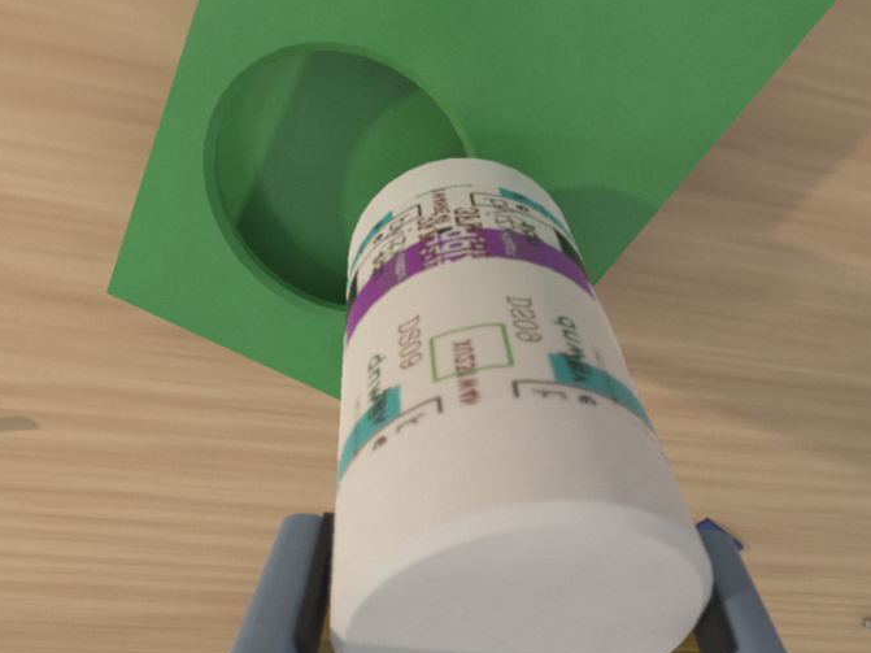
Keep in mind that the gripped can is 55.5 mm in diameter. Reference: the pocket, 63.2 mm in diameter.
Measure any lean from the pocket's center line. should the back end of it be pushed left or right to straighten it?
left
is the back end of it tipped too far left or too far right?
right
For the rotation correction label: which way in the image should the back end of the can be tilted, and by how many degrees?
Left, 4°
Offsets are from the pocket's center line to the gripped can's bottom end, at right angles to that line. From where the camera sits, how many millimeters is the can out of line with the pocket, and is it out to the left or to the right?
29.0 mm, to the right
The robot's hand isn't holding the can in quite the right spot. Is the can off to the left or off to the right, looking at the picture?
It's off to the right.
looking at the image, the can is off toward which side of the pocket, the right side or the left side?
the right side
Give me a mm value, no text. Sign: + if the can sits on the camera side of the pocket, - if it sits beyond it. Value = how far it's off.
-7.1
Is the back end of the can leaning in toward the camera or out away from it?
away
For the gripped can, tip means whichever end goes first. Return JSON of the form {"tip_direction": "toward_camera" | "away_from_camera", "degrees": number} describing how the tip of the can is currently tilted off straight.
{"tip_direction": "toward_camera", "degrees": 2}
